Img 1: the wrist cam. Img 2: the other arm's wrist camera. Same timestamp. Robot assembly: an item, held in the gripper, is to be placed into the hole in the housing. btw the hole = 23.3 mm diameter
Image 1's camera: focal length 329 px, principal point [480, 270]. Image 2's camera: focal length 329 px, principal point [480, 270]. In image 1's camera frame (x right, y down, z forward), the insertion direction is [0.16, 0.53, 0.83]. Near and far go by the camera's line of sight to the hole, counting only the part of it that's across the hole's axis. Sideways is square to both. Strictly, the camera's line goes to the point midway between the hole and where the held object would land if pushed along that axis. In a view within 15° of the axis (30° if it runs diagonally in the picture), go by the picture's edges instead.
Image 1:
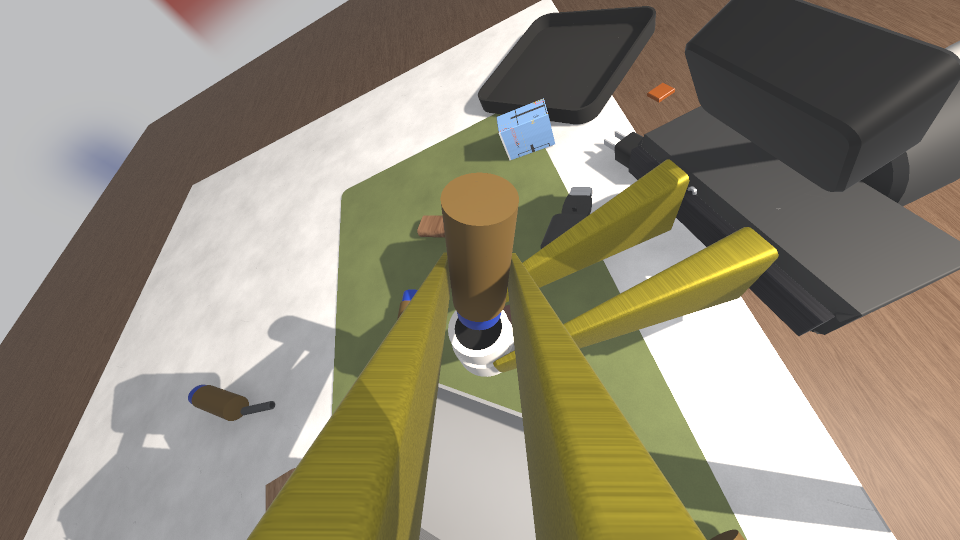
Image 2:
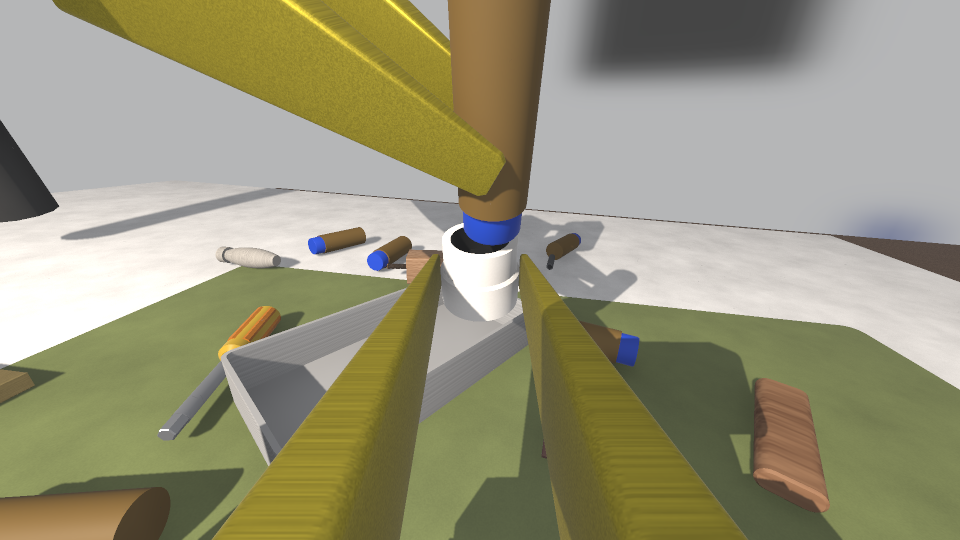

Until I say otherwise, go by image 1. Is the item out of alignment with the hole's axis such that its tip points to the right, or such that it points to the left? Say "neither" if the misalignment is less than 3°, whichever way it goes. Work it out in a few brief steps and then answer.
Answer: Tip at [479, 310]
50 mm back along its center line: [479, 242]
If it were straight, that would be at [456, 250]
The difference has a component of 24.9 px to the right
At about 2.83 px/mm, that's 24.9 / 2.83 = 8.8 mm
Its rear end leans asin(8.8 / 50) = 10° that way, so its tip points to the left
Final answer: left

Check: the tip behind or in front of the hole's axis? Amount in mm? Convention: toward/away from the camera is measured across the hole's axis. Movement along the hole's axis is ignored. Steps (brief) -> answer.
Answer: Image 1: tip at [479, 310], hole at [478, 326]
Image 2: tip at [491, 227], hole at [480, 238]
Let g be the gap along the axis, d the offset away from image 1's camera, and s the offset to the right in image 1
s ≈ 3.3 mm
In image 1 it looks 6.6 mm out along the axis: 0.41 g + 0.91 d - 0.02 s = 6.6
In image 2 it looks 3.9 mm out along the axis: 0.87 g - 0.01 d - 0.49 s = 3.9
Solving: g = 6.4 mm, d = 4.4 mm
Final answer: behind, 4.4 mm
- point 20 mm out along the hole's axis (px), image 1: [470, 309]
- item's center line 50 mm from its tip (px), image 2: [496, 78]
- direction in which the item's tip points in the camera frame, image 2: [0.00, 0.71, 0.71]
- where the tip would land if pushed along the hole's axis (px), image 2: [491, 242]
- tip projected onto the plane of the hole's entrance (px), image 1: [481, 316]
